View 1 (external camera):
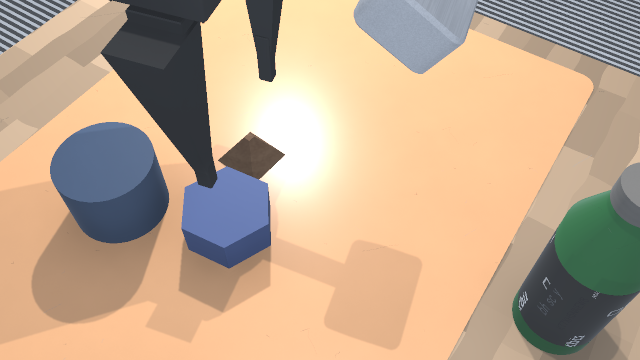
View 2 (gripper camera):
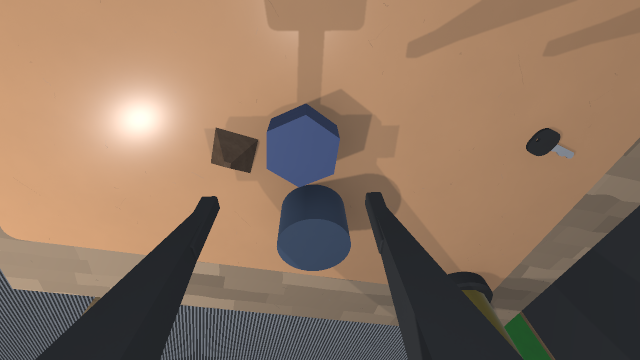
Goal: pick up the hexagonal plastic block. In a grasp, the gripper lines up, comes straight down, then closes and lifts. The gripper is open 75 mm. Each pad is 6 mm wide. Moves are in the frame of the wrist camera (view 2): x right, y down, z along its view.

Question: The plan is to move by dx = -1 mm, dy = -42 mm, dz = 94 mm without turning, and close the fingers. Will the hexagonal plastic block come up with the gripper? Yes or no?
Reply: Yes

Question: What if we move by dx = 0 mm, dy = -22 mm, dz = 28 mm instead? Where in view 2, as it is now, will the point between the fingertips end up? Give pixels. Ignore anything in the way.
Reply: [297, 161]

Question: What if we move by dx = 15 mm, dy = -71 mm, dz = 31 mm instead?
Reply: [322, 84]

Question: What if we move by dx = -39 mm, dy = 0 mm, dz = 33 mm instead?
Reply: [237, 196]

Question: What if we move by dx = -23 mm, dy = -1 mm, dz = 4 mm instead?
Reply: [250, 197]
